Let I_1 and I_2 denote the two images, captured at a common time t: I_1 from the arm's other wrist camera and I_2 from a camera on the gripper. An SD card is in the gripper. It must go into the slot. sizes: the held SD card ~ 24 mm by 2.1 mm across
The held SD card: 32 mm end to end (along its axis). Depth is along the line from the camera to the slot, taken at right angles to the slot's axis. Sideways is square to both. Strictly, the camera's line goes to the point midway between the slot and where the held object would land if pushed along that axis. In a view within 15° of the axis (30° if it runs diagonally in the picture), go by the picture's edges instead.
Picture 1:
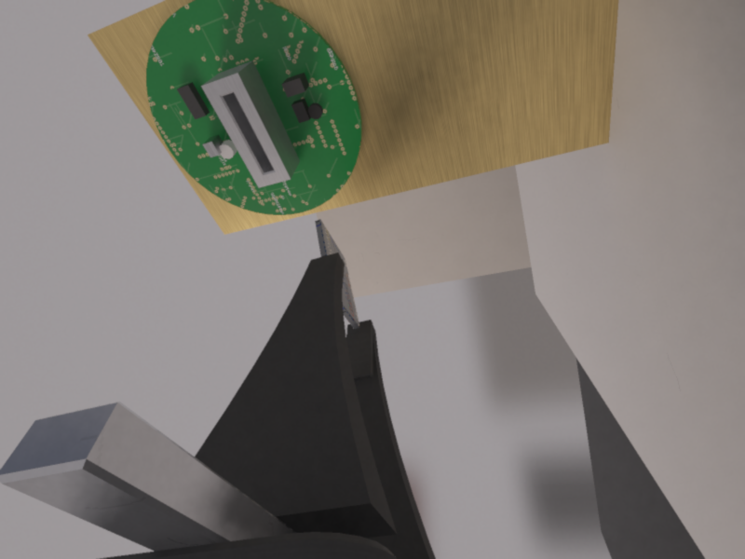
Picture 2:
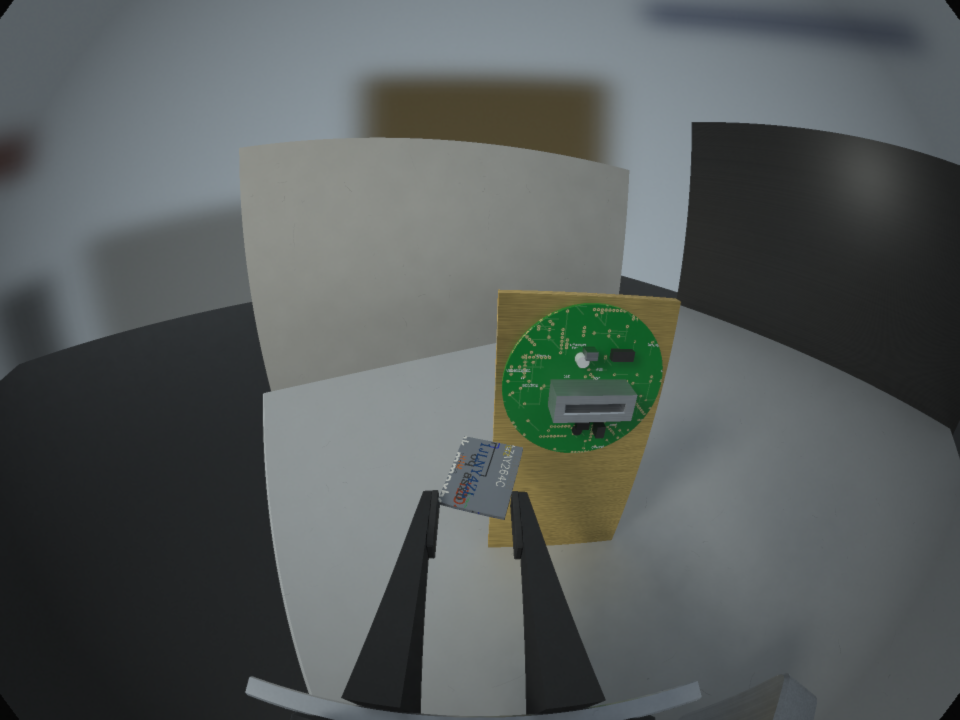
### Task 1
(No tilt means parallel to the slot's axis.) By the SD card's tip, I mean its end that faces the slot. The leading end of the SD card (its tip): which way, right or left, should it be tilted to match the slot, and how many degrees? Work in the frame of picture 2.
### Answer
Left, 19°
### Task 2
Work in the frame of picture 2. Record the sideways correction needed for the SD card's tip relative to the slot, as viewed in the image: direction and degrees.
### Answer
Left, 19°
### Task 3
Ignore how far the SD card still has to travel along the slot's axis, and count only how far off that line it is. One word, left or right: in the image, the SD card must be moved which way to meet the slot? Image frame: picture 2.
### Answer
right
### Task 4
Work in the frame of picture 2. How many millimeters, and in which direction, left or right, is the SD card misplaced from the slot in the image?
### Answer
43.3 mm, left
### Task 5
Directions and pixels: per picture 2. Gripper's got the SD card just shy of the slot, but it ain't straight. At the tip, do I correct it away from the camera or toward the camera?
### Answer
Away
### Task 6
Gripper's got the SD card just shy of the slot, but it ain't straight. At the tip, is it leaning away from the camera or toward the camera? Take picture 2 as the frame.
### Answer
Toward
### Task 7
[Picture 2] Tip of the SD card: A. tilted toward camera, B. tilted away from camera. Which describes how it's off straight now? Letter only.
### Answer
A
